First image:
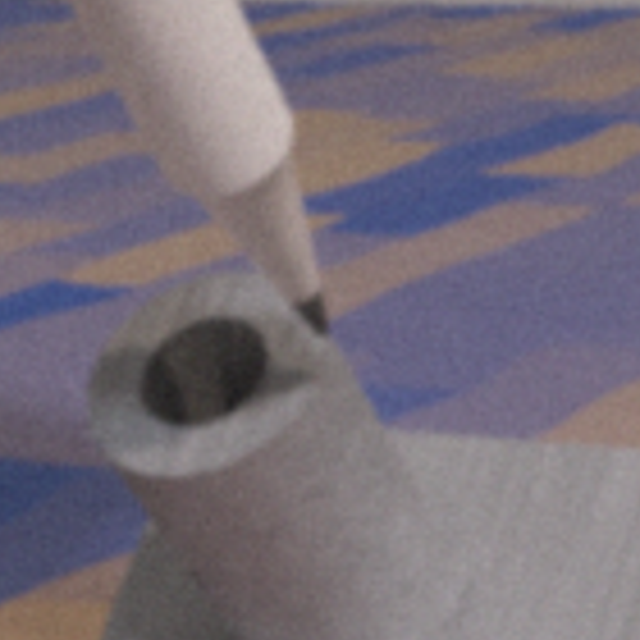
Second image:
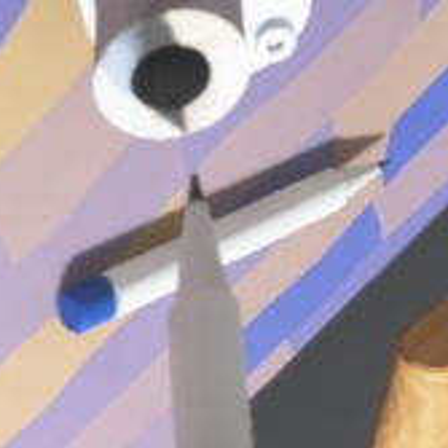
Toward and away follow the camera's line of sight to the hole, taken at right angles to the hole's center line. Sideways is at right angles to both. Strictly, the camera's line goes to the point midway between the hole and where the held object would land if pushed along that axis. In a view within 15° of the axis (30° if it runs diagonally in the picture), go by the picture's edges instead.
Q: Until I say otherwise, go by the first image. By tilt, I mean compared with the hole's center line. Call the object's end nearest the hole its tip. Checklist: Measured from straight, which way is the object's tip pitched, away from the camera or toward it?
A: The tip is pitched 2° away from the camera.

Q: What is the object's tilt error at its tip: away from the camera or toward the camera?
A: The tip is off by 2° away from the camera.

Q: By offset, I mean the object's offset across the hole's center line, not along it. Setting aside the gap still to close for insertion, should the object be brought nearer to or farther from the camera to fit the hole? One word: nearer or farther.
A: farther

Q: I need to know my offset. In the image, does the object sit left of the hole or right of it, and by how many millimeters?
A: Right of it, 8.6 mm

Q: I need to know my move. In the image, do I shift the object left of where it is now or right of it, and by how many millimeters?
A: Left of it, 8.6 mm

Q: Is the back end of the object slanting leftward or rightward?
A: It slants rightward.

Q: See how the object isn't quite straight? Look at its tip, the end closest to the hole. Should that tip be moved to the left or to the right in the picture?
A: Right

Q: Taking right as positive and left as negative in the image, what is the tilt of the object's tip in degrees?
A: -2°
